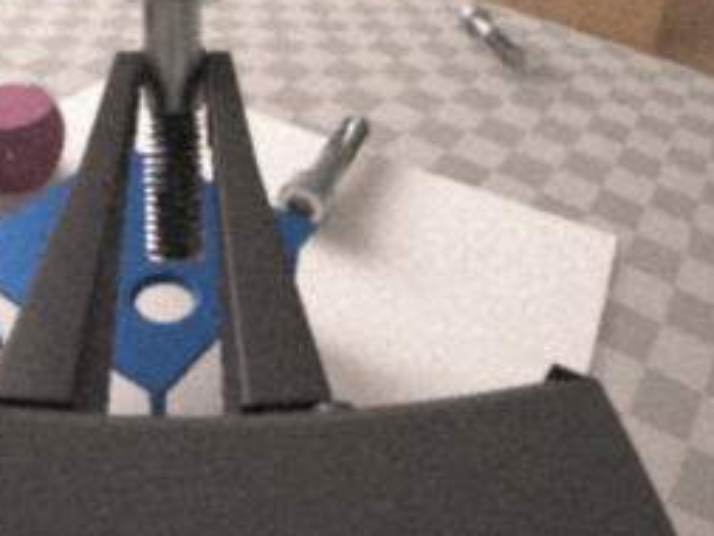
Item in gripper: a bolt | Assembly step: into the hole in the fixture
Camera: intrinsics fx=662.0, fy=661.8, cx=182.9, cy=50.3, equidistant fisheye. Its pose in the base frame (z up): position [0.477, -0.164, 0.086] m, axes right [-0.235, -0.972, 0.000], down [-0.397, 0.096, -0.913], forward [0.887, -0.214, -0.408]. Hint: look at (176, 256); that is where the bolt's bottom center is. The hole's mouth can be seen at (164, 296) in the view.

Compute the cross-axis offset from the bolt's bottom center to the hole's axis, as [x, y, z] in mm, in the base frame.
[6.6, 2.1, 0.0]
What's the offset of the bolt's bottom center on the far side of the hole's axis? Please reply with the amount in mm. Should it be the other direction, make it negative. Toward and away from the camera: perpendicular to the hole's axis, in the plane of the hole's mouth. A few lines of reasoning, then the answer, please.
Bottom at (176, 256), hole at (164, 296)
Gap along the axis ≈ 21.5 mm
Pushed straight in, it lands at (176, 311)
Its miss has a component of 14.6 px to the near side
Scale that way ≈ 2.43 px/mm
Offset = 14.6 / 2.43 = 6.0 mm
Answer: -6.0
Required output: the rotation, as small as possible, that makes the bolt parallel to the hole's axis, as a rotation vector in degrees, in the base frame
[-5, -25, 0]
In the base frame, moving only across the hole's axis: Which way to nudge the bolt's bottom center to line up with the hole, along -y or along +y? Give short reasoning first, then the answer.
Move right ≈ -3.5 mm, along [-0.21, -0.98, 0.00]
Move to the far side ≈ 6.0 mm, along [0.98, -0.21, 0.00]
y: -3.5 × -0.98 + 6.0 × -0.21 = 2.2 mm
Answer: +y
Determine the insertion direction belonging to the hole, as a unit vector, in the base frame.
[0.00, 0.00, -1.00]
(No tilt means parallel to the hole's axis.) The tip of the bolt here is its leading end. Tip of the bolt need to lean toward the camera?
No
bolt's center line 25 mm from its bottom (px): (174, 164)
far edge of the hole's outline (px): (164, 277)
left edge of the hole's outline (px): (135, 297)
